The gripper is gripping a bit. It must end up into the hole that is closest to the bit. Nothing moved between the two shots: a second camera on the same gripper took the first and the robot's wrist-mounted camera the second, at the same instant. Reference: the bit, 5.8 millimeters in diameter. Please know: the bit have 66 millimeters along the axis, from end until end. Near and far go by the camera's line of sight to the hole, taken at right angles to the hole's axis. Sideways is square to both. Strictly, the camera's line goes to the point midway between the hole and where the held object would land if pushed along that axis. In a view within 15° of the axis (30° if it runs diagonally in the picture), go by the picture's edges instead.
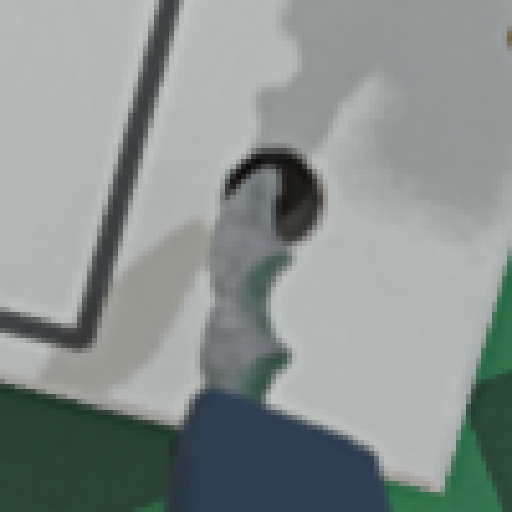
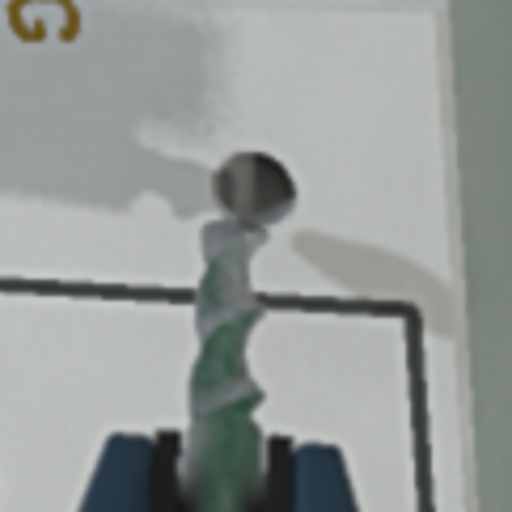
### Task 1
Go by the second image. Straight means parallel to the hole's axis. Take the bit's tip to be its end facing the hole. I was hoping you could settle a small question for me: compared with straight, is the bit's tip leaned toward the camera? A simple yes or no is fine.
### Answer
No
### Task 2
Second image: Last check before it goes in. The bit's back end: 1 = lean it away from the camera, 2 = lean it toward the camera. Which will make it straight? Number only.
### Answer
1
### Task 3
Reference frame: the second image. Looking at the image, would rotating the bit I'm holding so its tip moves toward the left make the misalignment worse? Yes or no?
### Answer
Yes
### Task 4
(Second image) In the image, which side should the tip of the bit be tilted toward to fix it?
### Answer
Right
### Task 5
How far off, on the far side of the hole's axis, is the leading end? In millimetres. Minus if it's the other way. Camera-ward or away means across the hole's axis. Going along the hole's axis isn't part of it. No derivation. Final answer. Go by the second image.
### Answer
+1.3
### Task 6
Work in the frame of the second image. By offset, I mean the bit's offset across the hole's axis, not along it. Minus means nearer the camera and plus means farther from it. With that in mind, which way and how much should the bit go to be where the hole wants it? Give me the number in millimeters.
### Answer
-1.3 mm
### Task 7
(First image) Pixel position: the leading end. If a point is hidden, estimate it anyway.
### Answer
(254, 201)
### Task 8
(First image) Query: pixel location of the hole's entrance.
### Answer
(272, 200)
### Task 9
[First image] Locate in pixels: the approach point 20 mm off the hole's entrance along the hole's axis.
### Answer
(281, 238)
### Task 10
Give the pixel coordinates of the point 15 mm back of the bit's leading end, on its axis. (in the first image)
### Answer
(249, 295)
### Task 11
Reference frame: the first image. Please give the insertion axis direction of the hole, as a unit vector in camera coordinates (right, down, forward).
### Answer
[-0.02, -0.20, 0.98]
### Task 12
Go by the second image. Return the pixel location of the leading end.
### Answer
(235, 233)
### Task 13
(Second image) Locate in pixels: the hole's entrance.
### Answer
(254, 191)
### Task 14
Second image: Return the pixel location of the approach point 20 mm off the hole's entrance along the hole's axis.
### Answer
(177, 300)
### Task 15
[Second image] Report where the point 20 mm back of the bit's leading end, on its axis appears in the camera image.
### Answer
(229, 339)
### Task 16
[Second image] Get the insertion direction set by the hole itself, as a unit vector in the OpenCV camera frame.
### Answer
[0.31, -0.50, 0.81]
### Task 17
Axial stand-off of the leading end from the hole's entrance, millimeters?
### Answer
5.0 mm
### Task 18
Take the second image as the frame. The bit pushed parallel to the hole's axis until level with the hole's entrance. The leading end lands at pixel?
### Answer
(253, 207)
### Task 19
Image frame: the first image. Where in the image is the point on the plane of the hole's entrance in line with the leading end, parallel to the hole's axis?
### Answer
(253, 192)
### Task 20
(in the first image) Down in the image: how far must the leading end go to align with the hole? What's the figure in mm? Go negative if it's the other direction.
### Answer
+0.6
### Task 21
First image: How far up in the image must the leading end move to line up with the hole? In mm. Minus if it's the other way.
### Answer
-0.6
